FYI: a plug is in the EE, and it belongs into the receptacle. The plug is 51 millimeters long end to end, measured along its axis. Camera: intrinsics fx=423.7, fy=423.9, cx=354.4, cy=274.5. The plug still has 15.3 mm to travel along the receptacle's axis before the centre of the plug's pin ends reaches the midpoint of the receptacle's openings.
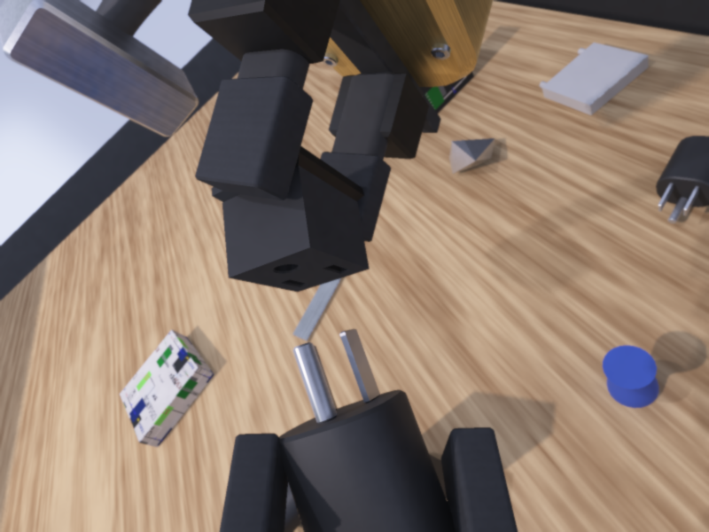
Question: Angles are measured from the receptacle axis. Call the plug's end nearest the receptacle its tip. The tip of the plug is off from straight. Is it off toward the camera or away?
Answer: toward

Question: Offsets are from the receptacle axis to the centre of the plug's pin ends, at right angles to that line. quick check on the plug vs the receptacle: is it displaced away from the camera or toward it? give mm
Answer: away from the camera, 6 mm

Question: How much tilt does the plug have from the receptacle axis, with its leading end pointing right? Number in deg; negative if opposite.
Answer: -11
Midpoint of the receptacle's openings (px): (302, 273)
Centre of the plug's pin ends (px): (315, 341)
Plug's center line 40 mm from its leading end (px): (375, 514)
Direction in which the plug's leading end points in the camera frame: [-0.35, -0.92, 0.18]
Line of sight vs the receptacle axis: 73°
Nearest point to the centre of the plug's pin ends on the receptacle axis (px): (311, 338)
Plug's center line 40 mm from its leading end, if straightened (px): (341, 529)
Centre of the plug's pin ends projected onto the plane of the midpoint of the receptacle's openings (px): (307, 279)
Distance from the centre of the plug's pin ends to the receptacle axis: 0.6 cm
